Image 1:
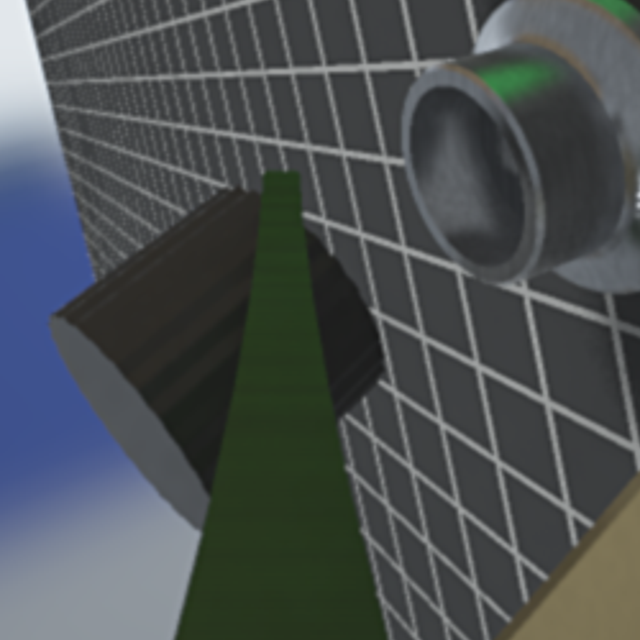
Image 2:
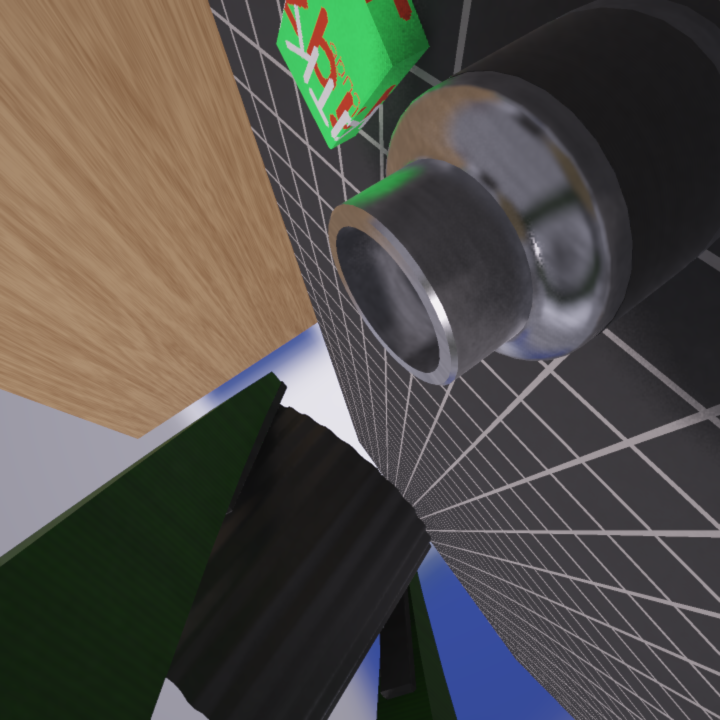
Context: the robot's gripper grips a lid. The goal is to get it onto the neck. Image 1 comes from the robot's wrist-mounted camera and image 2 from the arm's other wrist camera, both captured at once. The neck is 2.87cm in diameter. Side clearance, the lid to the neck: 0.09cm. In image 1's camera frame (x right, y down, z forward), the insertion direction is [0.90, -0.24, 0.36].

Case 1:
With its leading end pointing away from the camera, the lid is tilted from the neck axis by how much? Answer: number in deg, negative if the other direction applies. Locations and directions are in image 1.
7
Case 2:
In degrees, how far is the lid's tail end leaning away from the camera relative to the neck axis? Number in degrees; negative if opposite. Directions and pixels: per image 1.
-7
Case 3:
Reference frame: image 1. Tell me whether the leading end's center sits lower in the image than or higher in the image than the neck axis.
Lower
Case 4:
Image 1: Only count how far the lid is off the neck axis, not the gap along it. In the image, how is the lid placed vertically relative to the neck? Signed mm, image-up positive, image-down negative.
-6.4 mm
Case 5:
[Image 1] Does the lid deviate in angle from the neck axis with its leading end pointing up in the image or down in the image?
Up
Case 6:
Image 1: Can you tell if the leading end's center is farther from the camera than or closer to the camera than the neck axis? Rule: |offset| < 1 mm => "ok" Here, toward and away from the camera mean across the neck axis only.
Farther
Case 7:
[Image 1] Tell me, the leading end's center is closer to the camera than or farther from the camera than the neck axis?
Farther
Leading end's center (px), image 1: (291, 287)
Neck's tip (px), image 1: (461, 176)
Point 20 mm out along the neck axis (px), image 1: (320, 223)
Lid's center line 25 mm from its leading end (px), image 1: (150, 410)
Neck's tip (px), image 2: (383, 304)
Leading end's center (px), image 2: (341, 478)
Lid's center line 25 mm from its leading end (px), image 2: (224, 623)
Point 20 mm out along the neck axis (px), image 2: (263, 384)
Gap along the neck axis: 18.8 mm
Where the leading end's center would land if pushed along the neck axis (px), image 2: (429, 412)
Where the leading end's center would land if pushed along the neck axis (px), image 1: (405, 246)
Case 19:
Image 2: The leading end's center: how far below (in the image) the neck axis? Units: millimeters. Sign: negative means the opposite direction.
17.8
